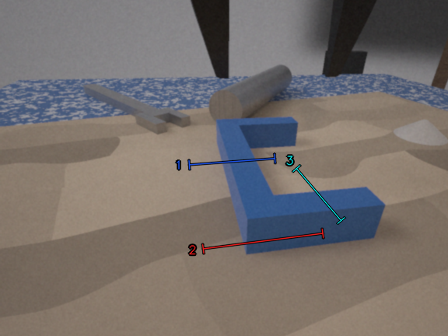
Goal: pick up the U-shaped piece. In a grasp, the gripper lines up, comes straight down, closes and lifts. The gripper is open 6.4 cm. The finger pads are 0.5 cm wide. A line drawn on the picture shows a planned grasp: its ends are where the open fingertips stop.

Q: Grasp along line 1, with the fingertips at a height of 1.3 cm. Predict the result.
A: It's held firmly, and lifts cleanly.
